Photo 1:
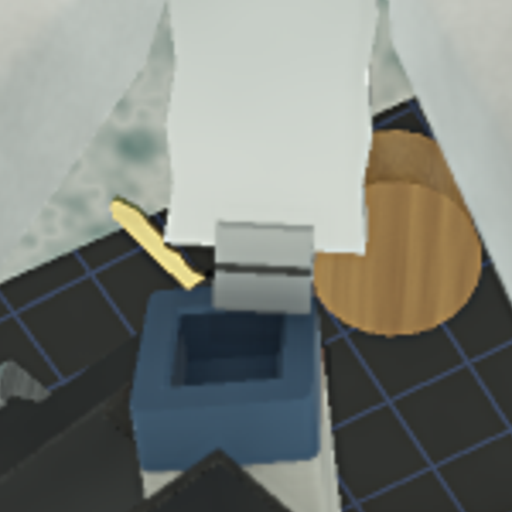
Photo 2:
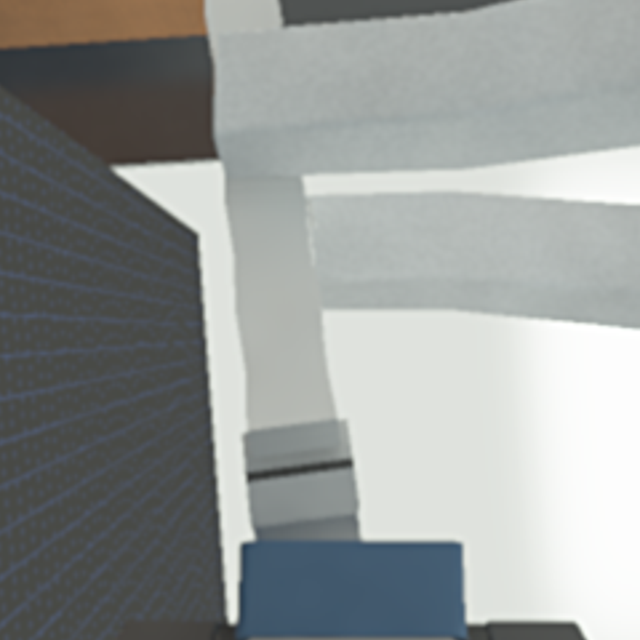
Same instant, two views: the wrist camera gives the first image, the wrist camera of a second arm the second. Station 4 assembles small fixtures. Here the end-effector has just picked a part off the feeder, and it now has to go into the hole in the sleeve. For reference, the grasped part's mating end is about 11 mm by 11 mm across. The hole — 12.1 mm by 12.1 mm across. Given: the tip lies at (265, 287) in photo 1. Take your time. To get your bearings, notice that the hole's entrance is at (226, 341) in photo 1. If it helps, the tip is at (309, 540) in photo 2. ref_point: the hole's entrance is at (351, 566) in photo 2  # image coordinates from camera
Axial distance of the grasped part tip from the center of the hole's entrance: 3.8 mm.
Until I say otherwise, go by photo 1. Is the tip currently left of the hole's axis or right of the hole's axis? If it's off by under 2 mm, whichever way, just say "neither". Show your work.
Tip at (265, 287), hole at (226, 341)
Gap along the axis ≈ 3.8 mm
Pushed straight in, it lands at (269, 313)
Its miss has a component of 45.7 px right
Scale that way ≈ 8.66 px/mm
Offset = 45.7 / 8.66 = 5.3 mm
Final answer: Right

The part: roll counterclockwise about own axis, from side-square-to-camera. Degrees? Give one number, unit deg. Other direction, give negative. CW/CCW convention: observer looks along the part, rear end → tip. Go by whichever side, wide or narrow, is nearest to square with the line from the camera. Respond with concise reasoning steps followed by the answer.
Across its tip, its midline runs from (221, 284) to (310, 289)
Square to the camera, that would run from (220, 286) to (310, 288)
So it's rolled about 4° clockwise
Final answer: -4

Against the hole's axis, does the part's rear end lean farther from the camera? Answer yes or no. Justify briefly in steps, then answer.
If it were straight, the part would be seen about 52° from end-on
It's seen about 59° from end-on
Its rear end leans 59 - 52 = 7° farther from the camera, so its tip points closer to the camera
Final answer: Yes

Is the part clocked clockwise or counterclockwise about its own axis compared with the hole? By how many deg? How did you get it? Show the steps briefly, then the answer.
Across its tip, its midline runs from (221, 284) to (310, 289)
Matched to the hole, that would run from (221, 285) to (310, 288)
So it's rolled about 2° clockwise
Final answer: Clockwise, 2 degrees

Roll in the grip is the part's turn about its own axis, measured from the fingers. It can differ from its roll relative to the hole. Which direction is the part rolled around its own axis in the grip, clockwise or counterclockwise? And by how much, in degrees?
Counterclockwise, 1 degree

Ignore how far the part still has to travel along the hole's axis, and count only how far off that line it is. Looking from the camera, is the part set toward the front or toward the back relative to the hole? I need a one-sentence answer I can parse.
It is set toward the back.
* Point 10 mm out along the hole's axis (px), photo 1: (216, 269)
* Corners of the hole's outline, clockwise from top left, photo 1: (179, 310), (280, 302), (277, 374), (168, 383)
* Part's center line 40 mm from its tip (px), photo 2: (271, 229)
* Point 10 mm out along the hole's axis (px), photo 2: (351, 468)
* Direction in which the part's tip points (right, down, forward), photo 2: [0.13, 0.86, -0.49]
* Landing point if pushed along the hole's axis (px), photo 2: (309, 577)

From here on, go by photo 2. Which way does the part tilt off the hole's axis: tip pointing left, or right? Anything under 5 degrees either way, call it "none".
Right

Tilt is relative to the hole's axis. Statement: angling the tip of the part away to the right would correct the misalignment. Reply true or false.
false
